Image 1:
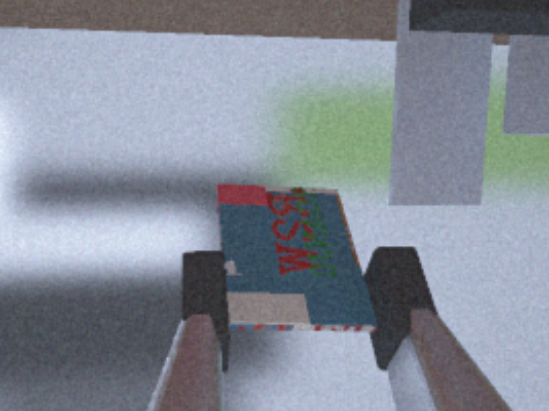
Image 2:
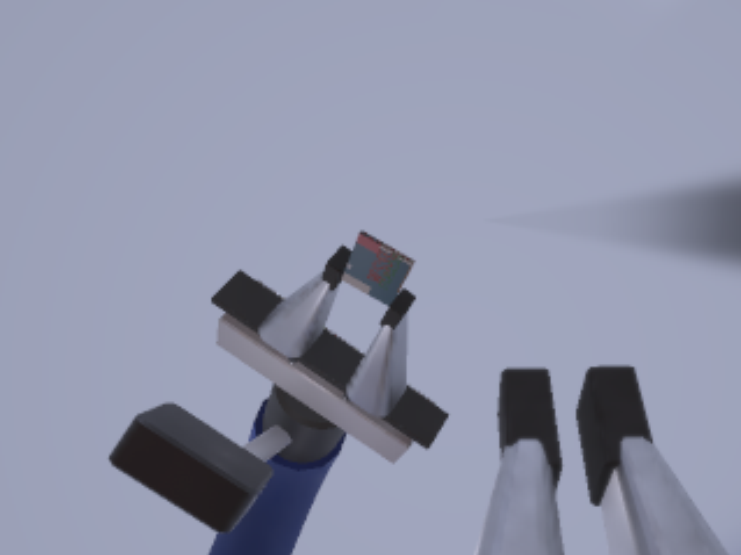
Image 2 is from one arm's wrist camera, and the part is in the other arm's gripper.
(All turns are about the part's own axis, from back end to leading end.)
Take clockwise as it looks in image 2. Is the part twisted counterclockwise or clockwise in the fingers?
counterclockwise

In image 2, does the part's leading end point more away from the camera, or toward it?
toward
